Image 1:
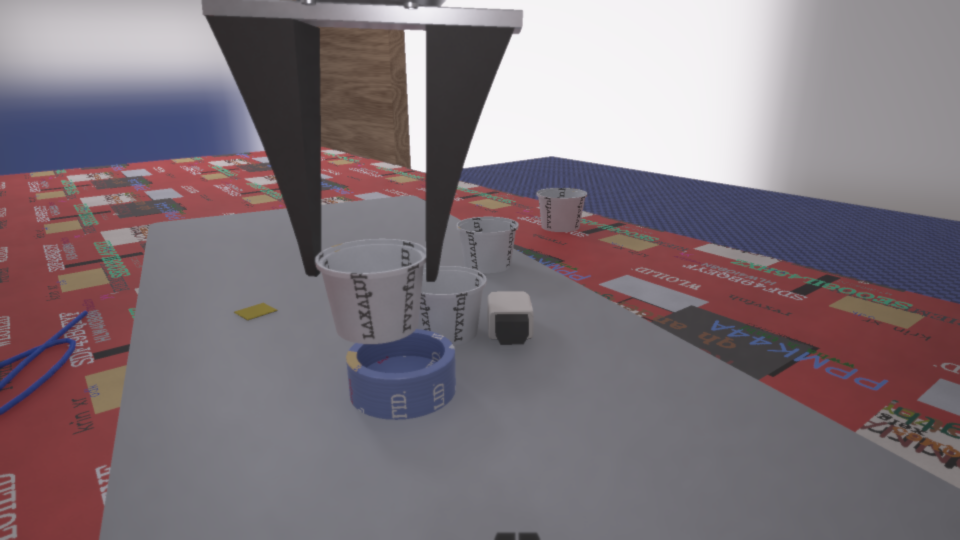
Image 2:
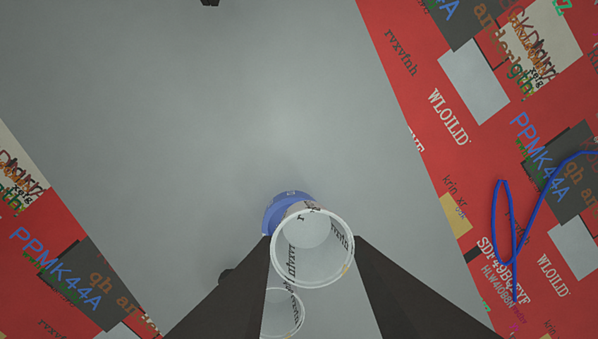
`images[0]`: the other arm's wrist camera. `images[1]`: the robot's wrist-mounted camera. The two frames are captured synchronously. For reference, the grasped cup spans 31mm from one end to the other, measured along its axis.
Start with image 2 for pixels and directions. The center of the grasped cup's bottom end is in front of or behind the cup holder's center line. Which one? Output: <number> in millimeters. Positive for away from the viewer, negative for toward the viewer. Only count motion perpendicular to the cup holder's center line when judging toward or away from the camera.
-9

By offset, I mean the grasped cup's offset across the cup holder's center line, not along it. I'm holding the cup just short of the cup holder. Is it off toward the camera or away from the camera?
It's off toward the camera.

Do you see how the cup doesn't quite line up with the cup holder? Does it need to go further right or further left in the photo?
It needs to go further left.

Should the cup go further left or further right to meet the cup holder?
left
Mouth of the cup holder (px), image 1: (401, 351)
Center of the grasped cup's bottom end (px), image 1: (377, 325)
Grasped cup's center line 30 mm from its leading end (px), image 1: (372, 257)
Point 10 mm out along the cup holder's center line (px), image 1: (399, 330)
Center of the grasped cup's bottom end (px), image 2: (306, 225)
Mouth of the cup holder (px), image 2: (294, 228)
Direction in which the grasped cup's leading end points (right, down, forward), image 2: [-0.05, -0.15, 0.99]
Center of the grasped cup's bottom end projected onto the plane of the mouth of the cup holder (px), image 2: (304, 215)
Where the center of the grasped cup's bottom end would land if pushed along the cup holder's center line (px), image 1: (380, 362)
